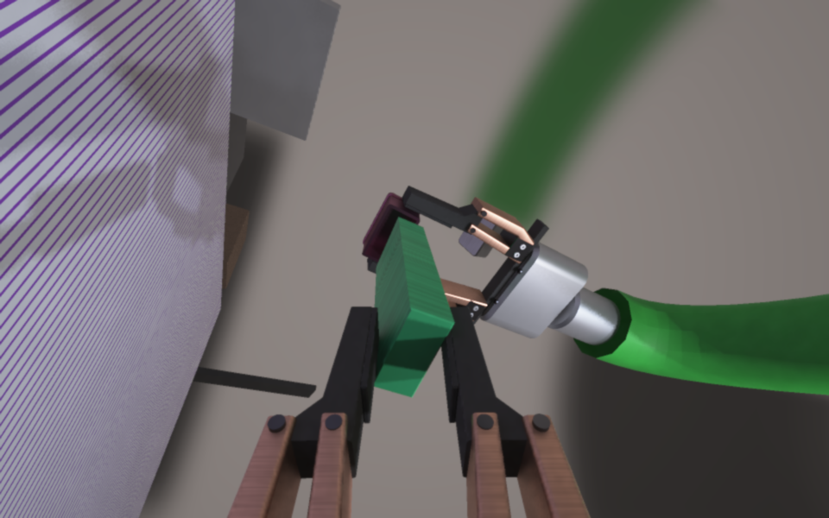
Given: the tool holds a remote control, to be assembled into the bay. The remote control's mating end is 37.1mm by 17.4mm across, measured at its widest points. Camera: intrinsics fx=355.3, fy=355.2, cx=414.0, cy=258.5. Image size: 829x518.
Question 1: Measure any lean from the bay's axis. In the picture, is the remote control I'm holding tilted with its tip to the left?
Yes
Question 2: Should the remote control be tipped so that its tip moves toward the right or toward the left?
Its tip should move toward the right.
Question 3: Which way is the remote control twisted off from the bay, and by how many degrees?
Counterclockwise, 4.7°
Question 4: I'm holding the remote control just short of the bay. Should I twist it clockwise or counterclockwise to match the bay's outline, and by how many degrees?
Clockwise, 4.7 degrees.
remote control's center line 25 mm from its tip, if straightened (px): (399, 265)
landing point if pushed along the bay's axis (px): (399, 231)
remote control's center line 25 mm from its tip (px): (401, 262)
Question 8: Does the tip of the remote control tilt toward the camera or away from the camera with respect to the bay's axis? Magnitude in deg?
4.4° away
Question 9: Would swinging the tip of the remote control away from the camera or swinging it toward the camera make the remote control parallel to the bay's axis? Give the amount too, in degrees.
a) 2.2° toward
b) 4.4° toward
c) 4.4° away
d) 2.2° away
b
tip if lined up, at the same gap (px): (389, 253)
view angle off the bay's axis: 24.0°
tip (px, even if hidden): (399, 246)
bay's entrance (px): (390, 237)
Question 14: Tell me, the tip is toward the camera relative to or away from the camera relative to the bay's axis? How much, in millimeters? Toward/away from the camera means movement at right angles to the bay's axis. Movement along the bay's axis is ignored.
5.5 mm toward
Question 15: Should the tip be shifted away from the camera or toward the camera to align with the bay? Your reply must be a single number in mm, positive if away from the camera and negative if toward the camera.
+5.5
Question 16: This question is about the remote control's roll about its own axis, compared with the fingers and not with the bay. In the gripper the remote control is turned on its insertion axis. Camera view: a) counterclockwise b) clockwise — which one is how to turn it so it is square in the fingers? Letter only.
a
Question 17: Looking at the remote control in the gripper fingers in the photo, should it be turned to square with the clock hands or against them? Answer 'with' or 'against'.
against
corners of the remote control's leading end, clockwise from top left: (398, 217), (421, 227), (399, 274), (377, 265)
